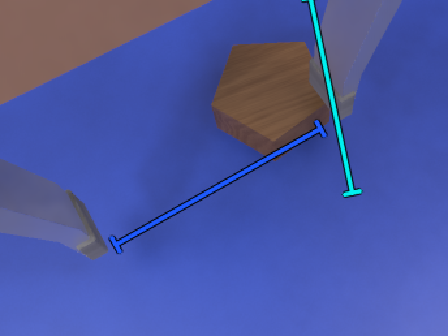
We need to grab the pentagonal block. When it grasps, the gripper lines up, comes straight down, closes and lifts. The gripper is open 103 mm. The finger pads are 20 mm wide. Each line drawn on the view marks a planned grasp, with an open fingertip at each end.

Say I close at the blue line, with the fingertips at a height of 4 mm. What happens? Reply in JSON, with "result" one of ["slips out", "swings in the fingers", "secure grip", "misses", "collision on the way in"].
{"result": "collision on the way in"}
